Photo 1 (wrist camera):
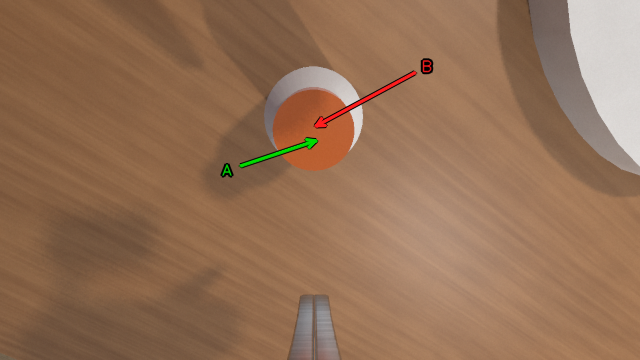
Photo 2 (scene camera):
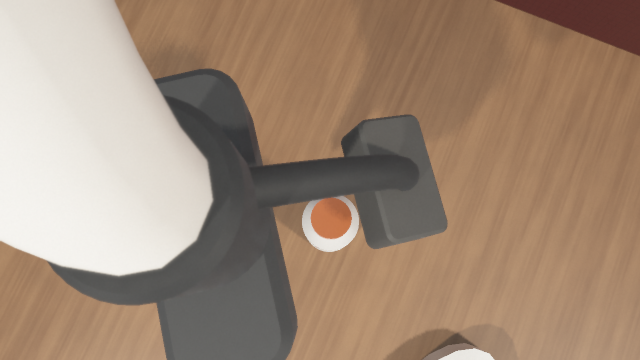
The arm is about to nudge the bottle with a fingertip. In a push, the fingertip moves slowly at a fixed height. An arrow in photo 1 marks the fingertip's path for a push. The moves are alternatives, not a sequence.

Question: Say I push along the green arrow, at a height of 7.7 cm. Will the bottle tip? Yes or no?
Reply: Yes

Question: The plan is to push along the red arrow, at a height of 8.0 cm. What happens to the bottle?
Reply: It starts to tip over.
